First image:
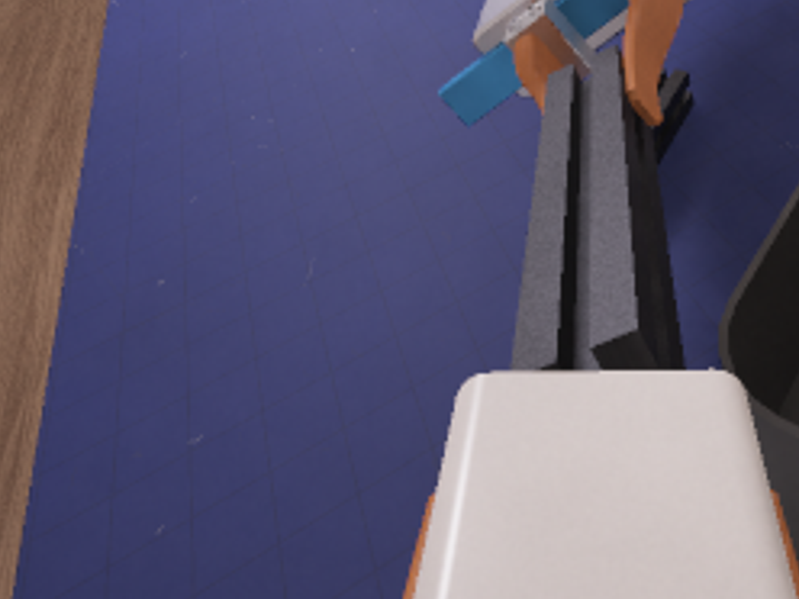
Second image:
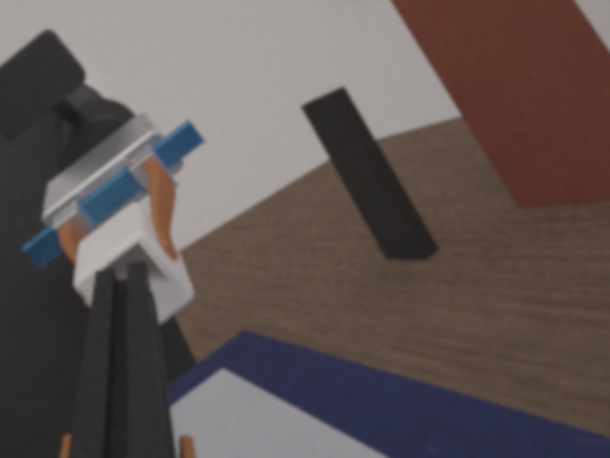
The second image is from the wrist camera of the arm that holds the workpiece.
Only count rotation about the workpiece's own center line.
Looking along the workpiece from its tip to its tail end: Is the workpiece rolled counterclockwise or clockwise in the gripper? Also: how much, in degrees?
13 degrees clockwise
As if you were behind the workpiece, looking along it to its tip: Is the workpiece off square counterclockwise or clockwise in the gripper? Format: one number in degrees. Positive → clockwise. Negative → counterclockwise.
-13
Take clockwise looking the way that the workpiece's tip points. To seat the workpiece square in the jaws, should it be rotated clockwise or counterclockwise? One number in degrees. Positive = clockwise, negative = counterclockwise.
13
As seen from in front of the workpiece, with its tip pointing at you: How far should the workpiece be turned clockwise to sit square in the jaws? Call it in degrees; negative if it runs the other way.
-13
